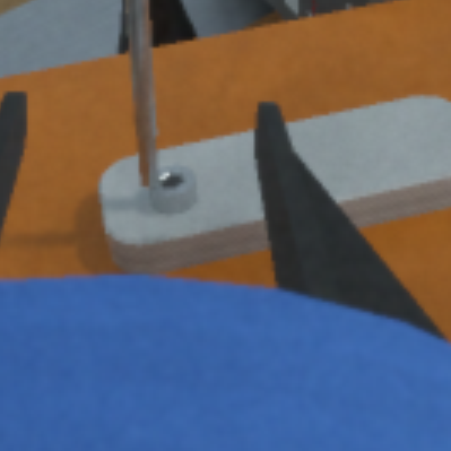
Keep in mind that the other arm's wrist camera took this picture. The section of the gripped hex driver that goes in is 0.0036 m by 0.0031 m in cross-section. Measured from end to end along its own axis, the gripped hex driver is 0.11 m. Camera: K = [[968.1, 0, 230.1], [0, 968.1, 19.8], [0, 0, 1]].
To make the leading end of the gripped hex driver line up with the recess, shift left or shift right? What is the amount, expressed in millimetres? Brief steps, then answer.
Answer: Leading end at (149, 183), recess at (171, 180)
Gap along the axis ≈ 0.3 mm
Pushed straight in, it lands at (149, 184)
Its miss has a component of 22.0 px left
Scale that way ≈ 5.91 px/mm
Offset = 22.0 / 5.91 = 3.7 mm
So: 3.7 mm right

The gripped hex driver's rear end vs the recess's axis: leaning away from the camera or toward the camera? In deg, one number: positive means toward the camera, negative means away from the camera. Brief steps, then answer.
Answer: If it were straight, the gripped hex driver would be seen about 53° from end-on
It's seen about 54° from end-on
Its rear end leans 54 - 53 = 1° away from the camera, so its leading end points toward the camera
So: -1

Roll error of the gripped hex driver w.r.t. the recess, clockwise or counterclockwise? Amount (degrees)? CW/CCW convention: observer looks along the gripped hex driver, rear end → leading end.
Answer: Unclear from this view: somewhere between 18 degrees clockwise and 43 degrees counterclockwise. I'd look again from closer, or from another side.

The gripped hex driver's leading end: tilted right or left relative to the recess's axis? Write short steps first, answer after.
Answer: Leading end at (149, 183)
30 mm back along its center line: (138, 26)
If it were straight, that would be at (121, 30)
The difference has a component of 17.4 px right
At about 6.48 px/mm, that's 17.4 / 6.48 = 2.7 mm
Its rear end leans asin(2.7 / 30) = 5° that way, so its leading end points left
So: left
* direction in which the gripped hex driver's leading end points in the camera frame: [0.02, 0.89, 0.46]
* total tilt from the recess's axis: 5 degrees
